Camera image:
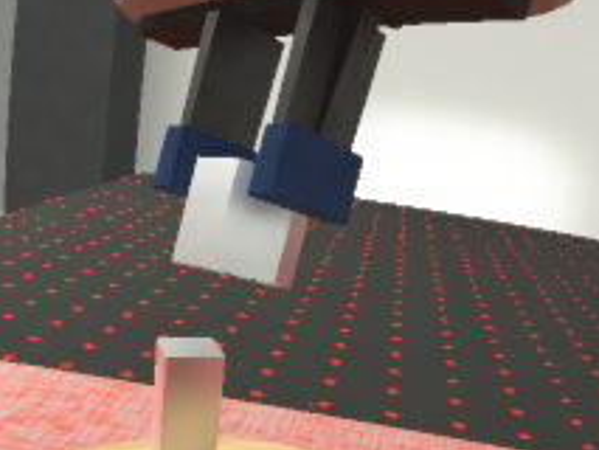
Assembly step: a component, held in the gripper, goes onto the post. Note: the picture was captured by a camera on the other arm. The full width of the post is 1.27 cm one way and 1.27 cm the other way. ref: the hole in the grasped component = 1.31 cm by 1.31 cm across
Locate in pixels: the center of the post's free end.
(190, 347)
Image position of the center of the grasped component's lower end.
(231, 275)
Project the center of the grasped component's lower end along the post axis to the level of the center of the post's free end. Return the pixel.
(227, 320)
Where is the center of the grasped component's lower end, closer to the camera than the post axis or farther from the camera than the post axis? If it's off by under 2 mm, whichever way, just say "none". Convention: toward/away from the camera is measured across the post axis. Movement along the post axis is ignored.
Farther
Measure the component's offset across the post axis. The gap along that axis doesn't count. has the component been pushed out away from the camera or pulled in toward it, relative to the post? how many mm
pushed out away from the camera, 22.6 mm
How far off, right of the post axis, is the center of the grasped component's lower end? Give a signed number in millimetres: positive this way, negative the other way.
7.9
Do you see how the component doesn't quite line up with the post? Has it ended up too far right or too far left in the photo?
It's ended up too far right.
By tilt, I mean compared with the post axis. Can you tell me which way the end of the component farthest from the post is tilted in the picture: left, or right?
Right
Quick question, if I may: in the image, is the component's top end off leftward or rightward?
It is off 9° rightward.
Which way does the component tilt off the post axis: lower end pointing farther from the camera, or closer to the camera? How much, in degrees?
14° closer
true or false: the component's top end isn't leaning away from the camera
false
